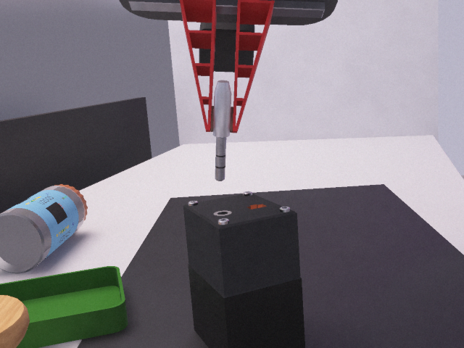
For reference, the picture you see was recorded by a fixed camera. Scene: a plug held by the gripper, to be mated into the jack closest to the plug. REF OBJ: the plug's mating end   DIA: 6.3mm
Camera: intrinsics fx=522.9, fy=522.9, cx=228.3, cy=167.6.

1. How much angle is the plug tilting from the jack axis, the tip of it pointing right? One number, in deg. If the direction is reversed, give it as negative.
-6.1
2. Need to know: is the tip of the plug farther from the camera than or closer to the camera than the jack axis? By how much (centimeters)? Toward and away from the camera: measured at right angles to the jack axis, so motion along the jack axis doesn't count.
Hard to tell from this view: somewhere between 0.60 cm closer and 0.40 cm farther. A closer look or another angle would help.
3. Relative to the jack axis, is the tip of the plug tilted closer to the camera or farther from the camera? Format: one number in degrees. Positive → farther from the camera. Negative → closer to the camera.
11.7
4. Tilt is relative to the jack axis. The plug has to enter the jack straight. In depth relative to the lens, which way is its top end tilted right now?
Toward the lens
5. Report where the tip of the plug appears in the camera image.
[219, 179]
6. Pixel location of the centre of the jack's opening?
[222, 213]
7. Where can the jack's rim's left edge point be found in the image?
[217, 213]
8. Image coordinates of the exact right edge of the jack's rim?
[228, 212]
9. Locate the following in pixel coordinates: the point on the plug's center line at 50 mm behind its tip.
[222, 102]
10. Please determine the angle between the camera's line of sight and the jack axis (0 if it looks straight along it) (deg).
74.4°
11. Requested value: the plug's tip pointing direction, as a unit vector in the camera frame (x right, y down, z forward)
[-0.04, 0.93, 0.38]
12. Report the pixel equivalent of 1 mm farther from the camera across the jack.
0.4
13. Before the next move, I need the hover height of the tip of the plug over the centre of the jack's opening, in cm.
2.19 cm
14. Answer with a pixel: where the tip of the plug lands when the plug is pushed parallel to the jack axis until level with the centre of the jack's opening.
[222, 213]
